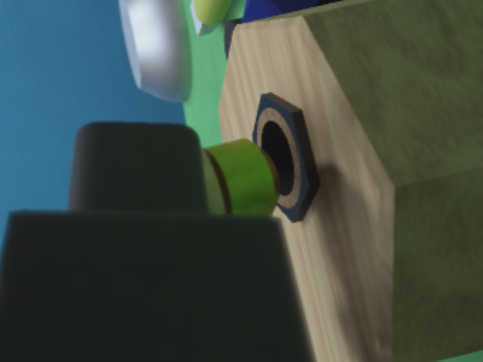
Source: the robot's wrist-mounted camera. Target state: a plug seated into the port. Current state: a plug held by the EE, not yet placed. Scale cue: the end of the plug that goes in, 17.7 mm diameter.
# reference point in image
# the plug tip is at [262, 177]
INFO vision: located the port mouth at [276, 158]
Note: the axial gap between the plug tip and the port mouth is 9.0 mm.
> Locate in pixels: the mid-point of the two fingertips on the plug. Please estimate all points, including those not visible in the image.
[133, 201]
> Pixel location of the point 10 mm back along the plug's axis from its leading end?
[217, 190]
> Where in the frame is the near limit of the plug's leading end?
[278, 174]
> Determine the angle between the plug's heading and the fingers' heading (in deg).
72
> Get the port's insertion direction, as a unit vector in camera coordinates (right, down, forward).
[0.97, -0.23, 0.03]
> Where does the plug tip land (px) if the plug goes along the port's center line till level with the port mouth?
[305, 167]
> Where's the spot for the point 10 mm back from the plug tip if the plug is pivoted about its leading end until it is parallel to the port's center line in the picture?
[215, 189]
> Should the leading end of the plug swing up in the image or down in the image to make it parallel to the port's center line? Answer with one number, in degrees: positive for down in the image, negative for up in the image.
+2
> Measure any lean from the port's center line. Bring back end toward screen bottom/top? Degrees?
Toward screen top, 2°
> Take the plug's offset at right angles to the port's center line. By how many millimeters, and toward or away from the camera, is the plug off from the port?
14.1 mm toward the camera.
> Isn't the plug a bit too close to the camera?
Yes
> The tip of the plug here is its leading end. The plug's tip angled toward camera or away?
away
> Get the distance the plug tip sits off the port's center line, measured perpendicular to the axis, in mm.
14.5
